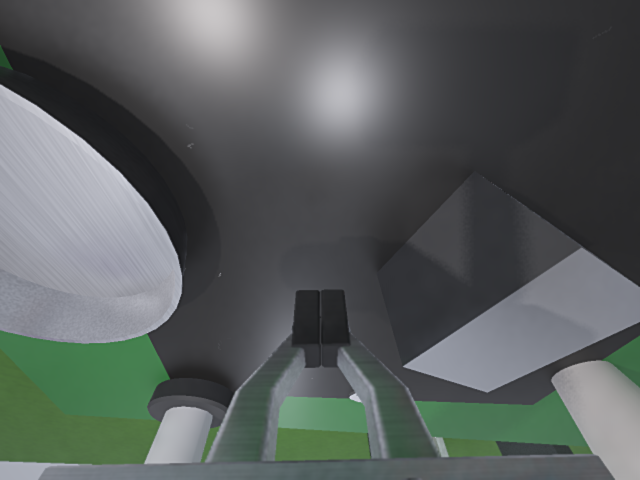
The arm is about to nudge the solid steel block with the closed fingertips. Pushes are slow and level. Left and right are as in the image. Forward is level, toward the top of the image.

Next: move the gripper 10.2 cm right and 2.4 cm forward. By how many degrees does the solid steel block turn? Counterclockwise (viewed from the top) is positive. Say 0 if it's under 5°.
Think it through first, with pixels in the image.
The push goes from (320, 301) to (601, 254).
In the image, it goes mostly right.
The center of mass is at (481, 285). Projected to the push's height, it's at (511, 326).
The push's line passes above the center of mass.
Pushing right, above the center of mass, turns it clockwise.
Answer: -30

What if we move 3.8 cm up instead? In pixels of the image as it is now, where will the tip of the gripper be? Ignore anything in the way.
(322, 403)

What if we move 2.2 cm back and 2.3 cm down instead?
(319, 294)

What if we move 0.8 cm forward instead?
(320, 288)

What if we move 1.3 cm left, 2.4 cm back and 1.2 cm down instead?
(294, 313)
